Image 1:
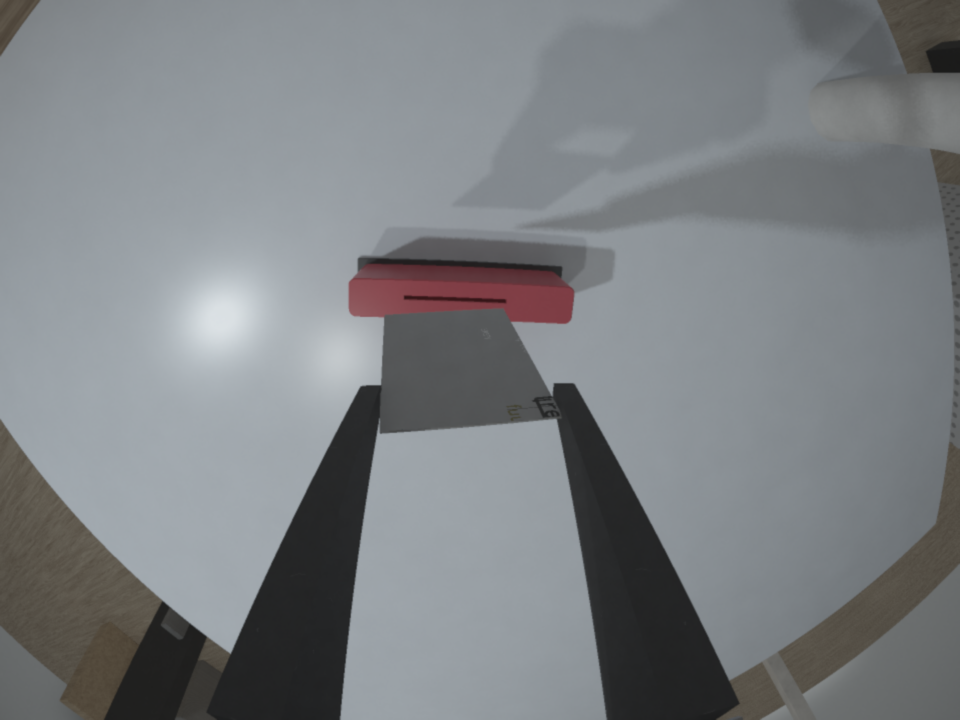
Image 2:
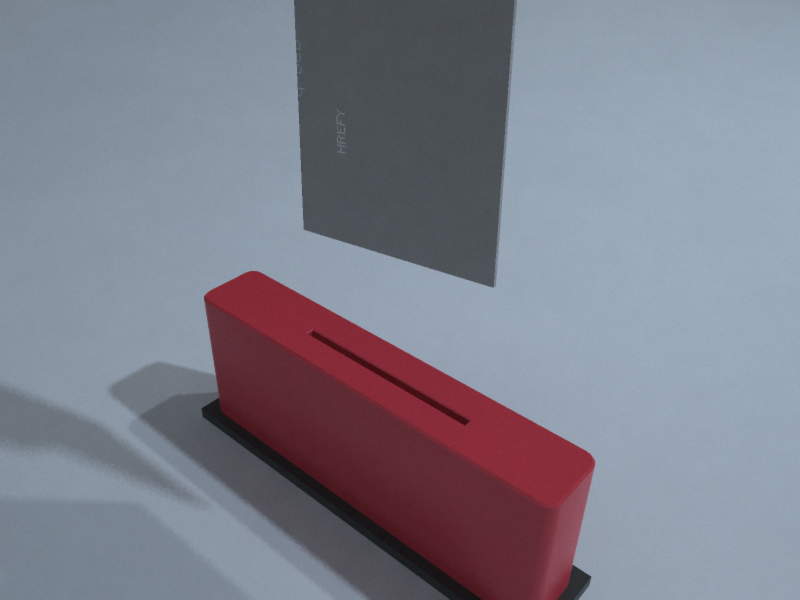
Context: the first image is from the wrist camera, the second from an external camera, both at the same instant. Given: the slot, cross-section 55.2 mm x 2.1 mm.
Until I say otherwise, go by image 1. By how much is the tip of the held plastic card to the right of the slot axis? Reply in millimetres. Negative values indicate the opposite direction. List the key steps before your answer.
Tip at (444, 311), slot at (455, 299)
Gap along the axis ≈ 40.2 mm
Pushed straight in, it lands at (444, 291)
Its miss has a component of 10.6 px left
Scale that way ≈ 1.87 px/mm
Offset = 10.6 / 1.87 = 5.7 mm
Answer: -5.7
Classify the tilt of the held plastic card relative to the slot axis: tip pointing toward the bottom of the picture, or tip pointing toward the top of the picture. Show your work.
Tip at (444, 311)
50 mm back along its center line: (458, 365)
If it were straight, that would be at (443, 350)
The difference has a component of 16.2 px toward the bottom of the picture
At about 2.66 px/mm, that's 16.2 / 2.66 = 6.1 mm
Its back end leans asin(6.1 / 50) = 7° that way, so its tip points toward the top of the picture
Answer: up
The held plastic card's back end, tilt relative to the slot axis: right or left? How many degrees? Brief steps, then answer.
Tip at (444, 311)
50 mm back along its center line: (458, 365)
If it were straight, that would be at (443, 350)
The difference has a component of 13.9 px right
At about 2.85 px/mm, that's 13.9 / 2.85 = 4.9 mm
Its back end leans asin(4.9 / 50) = 6° that way, so its tip points left
Answer: right, 6°
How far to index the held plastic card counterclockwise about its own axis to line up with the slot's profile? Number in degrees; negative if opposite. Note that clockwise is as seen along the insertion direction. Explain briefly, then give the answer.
Across its tip, its midline runs from (387, 315) to (500, 309)
Matched to the slot, that would run from (387, 312) to (500, 312)
So it's rolled about 3° counterclockwise
Answer: -3
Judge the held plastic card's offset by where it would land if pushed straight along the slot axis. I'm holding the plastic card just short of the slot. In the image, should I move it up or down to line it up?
down
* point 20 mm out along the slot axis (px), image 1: (456, 308)
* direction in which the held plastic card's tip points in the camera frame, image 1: [-0.16, -0.46, 0.88]
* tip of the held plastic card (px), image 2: (392, 256)
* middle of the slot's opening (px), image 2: (383, 373)
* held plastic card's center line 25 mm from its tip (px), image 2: (393, 147)
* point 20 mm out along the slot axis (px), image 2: (383, 311)
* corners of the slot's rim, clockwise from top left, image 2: (308, 333), (313, 329), (469, 419), (463, 424)
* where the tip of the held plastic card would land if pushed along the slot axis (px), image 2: (390, 390)
